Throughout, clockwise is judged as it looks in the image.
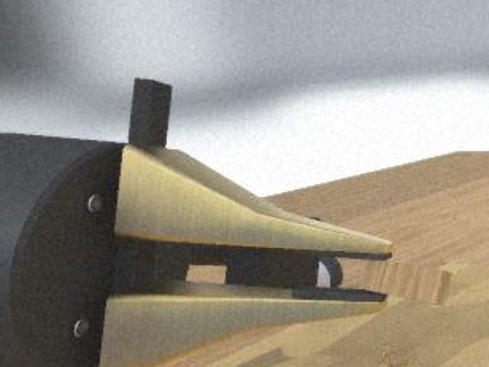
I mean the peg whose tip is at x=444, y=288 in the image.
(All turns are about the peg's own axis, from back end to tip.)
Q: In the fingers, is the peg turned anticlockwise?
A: No
